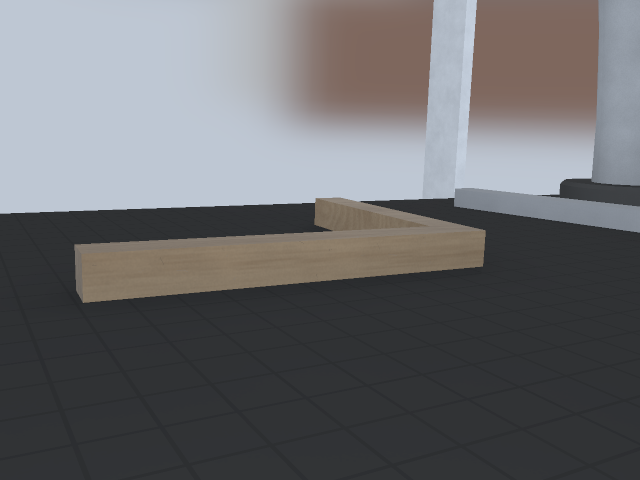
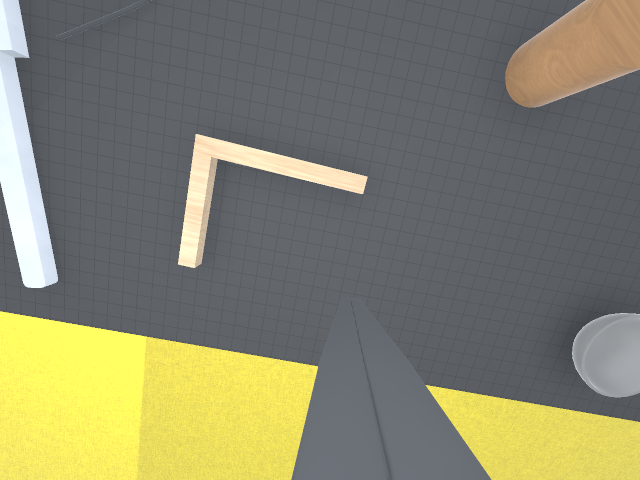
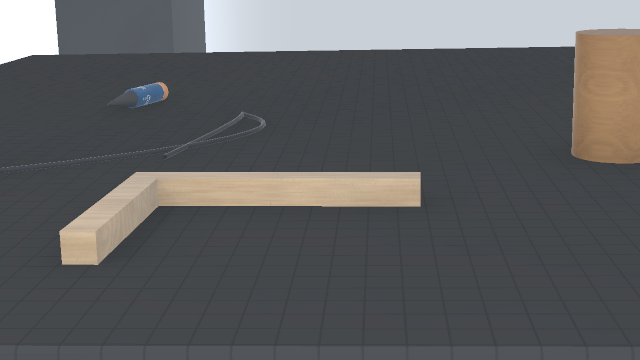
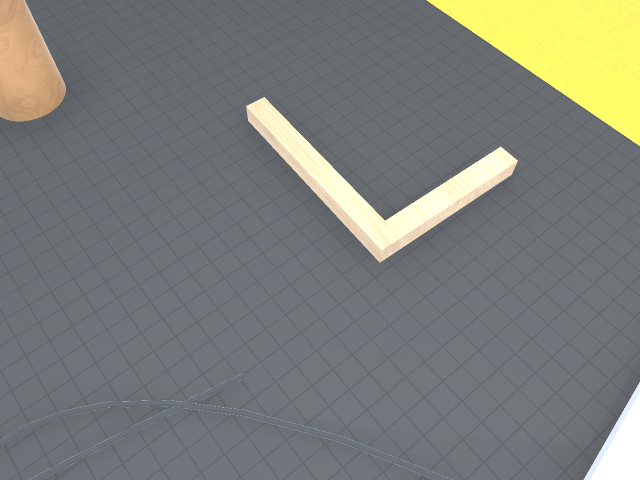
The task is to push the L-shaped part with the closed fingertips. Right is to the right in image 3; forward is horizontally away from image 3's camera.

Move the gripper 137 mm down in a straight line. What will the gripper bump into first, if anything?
The table
